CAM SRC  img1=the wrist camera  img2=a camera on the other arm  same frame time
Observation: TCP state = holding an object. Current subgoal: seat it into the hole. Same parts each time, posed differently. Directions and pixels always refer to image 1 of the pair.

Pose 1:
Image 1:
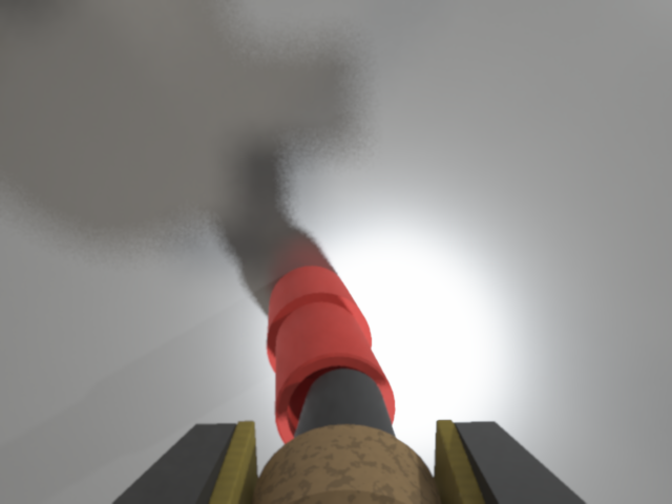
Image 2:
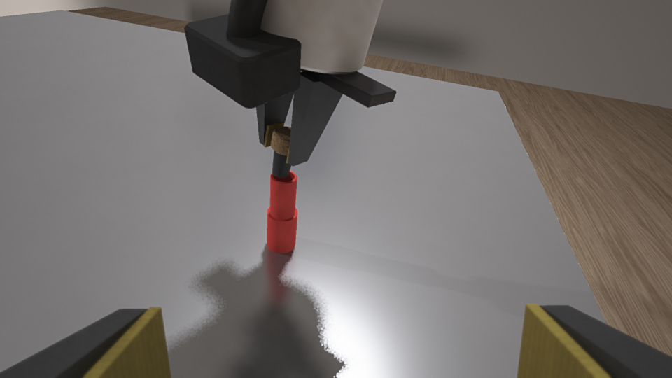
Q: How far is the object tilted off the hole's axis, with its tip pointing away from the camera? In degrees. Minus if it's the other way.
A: -3
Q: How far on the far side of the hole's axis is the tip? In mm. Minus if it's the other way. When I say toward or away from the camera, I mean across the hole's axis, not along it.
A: -2.3
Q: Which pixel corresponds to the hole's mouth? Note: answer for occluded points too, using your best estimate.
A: (336, 412)
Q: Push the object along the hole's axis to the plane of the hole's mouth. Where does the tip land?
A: (342, 395)

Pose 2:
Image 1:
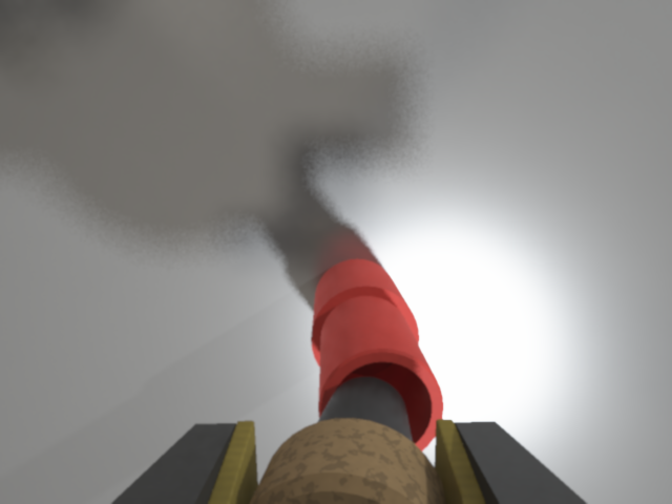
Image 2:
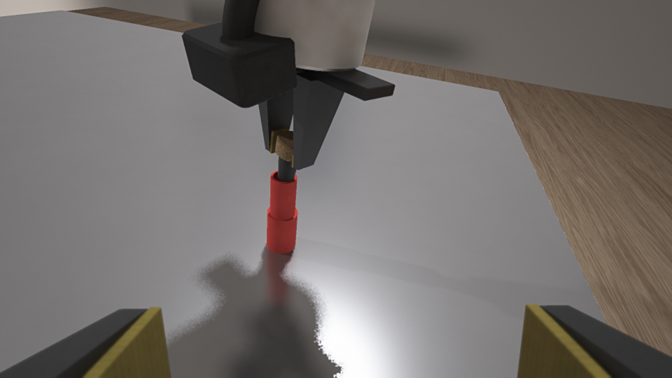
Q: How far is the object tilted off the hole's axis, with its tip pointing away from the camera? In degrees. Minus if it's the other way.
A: 2
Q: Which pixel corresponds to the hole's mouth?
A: (381, 410)
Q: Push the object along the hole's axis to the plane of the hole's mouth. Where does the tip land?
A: (366, 410)

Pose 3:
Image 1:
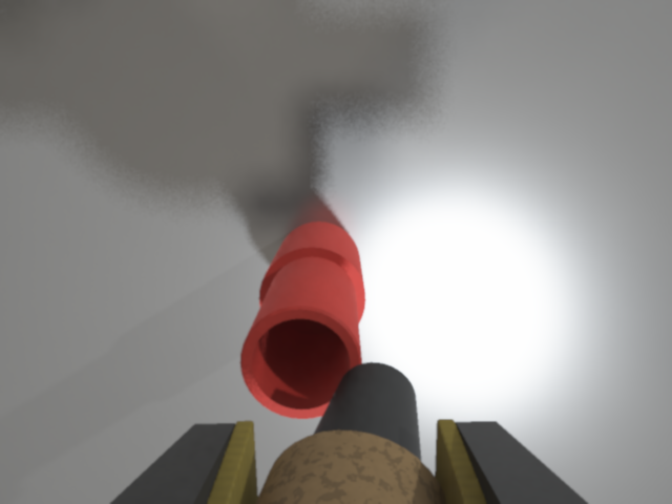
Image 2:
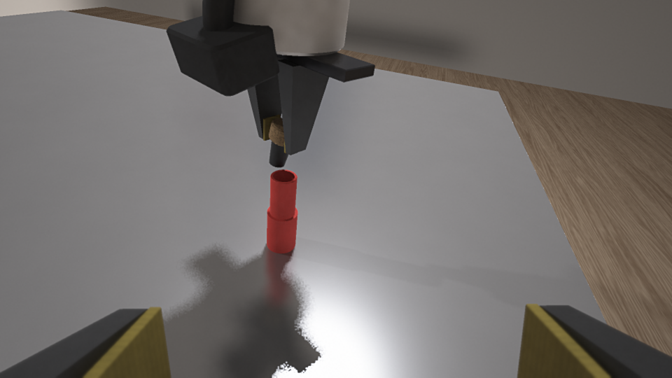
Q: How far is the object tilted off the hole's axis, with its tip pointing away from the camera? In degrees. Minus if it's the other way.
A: -5
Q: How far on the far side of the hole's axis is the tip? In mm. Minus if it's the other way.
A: 2.5
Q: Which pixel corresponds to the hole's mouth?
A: (301, 365)
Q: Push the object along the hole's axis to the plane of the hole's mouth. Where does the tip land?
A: (374, 381)

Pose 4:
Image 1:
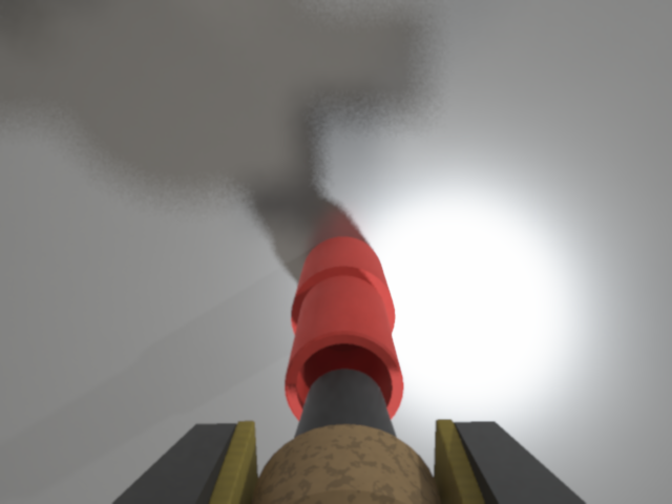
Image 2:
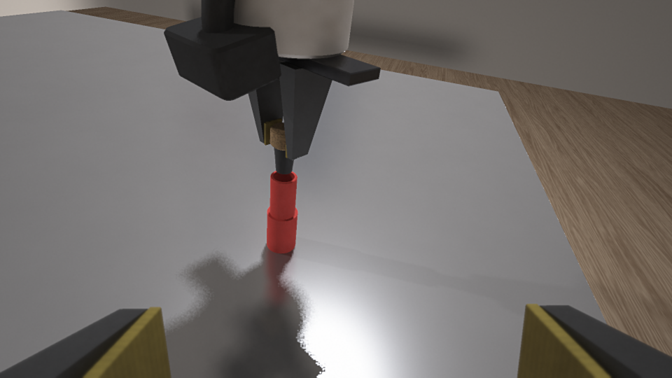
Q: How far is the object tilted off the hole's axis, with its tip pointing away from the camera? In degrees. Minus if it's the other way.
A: 0
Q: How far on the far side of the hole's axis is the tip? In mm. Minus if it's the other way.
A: 0.0
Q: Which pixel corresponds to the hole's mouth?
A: (344, 388)
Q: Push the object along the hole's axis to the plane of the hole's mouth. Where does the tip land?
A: (344, 388)
